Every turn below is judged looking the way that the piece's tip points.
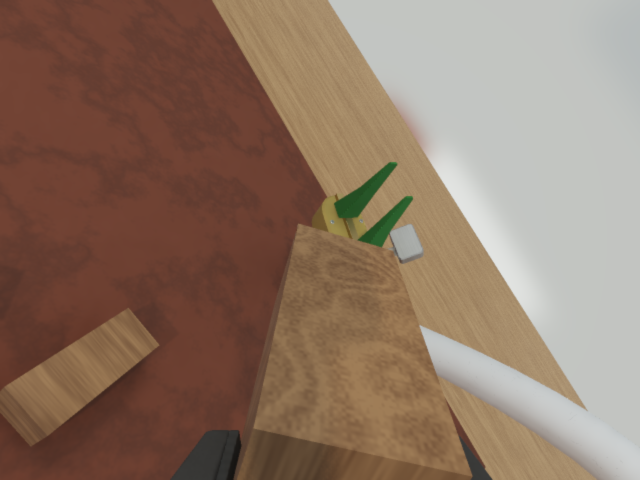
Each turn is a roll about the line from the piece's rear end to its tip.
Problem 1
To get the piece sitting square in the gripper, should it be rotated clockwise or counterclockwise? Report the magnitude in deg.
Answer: counterclockwise, 17.0°
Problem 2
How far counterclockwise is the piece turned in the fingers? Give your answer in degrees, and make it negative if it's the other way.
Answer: -17.0
